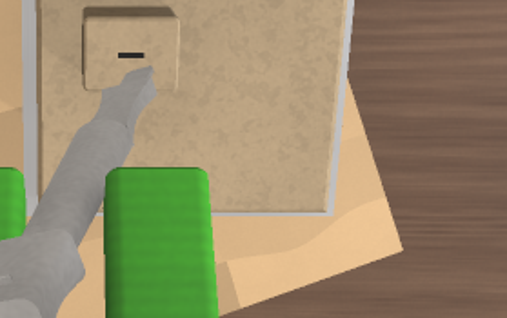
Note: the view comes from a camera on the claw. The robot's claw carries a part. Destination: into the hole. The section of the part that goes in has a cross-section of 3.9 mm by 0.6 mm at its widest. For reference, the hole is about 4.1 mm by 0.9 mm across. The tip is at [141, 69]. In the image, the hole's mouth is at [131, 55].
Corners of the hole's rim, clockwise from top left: [118, 52], [144, 52], [144, 58], [118, 58]
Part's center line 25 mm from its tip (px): [101, 144]
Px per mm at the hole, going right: 6.5
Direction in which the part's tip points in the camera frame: [0.25, -0.43, 0.87]
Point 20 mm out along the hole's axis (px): [141, 86]
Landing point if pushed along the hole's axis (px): [132, 44]
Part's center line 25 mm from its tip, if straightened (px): [159, 119]

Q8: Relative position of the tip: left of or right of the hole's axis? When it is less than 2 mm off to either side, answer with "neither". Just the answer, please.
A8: neither

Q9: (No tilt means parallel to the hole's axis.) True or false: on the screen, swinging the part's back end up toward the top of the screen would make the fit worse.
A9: False

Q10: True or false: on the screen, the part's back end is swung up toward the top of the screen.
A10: False

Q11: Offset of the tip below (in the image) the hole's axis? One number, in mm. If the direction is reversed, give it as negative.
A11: -1.8

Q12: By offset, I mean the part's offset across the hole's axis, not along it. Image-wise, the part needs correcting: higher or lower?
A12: Lower

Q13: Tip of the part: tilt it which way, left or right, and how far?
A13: 15° to the left

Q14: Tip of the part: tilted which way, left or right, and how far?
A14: 15° to the right

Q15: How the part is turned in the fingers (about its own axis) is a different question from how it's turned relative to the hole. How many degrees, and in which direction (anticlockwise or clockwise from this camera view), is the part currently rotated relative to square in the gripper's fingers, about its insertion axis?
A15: 21°, anticlockwise

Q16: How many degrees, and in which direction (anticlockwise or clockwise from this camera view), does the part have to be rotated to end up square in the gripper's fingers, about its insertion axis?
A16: 21°, clockwise

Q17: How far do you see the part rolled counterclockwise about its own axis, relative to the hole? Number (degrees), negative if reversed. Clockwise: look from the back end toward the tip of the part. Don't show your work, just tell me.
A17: 20

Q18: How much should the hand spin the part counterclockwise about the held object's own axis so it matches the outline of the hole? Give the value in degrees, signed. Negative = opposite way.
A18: -20
